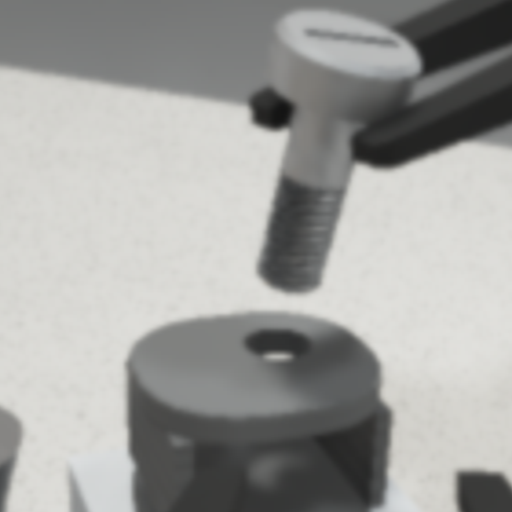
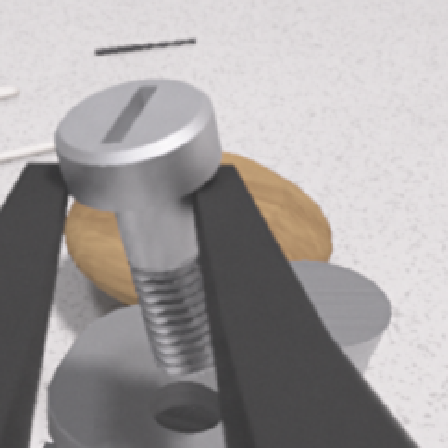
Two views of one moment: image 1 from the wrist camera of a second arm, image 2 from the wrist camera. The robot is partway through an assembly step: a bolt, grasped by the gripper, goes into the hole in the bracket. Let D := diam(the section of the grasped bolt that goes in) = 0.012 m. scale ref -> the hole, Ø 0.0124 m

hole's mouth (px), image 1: (278, 342)
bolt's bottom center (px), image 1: (287, 277)
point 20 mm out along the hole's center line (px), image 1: (282, 235)
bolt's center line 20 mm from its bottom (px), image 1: (315, 174)
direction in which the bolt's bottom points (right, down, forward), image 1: [-0.26, 0.79, 0.55]
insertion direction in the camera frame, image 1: [-0.07, 0.90, 0.44]
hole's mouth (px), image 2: (187, 406)
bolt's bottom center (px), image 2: (191, 353)
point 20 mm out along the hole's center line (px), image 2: (192, 303)
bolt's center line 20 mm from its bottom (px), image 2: (164, 248)
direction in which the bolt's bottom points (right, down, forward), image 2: [0.21, 0.88, 0.42]
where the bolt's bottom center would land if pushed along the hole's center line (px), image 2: (188, 414)
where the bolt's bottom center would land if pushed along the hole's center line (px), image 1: (285, 340)

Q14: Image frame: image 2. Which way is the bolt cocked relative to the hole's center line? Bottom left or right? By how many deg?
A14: 14° right

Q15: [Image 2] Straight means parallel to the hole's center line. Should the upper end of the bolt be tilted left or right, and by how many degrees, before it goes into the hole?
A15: Right, 14 degrees

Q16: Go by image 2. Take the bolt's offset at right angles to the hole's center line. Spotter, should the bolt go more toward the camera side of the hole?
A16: No

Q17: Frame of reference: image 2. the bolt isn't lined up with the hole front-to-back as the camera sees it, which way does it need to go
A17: back, away from the camera

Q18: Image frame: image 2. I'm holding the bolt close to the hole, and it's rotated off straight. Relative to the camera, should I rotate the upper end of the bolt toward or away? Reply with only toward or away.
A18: away

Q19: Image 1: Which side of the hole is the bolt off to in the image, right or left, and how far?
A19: Right, 1.2 mm
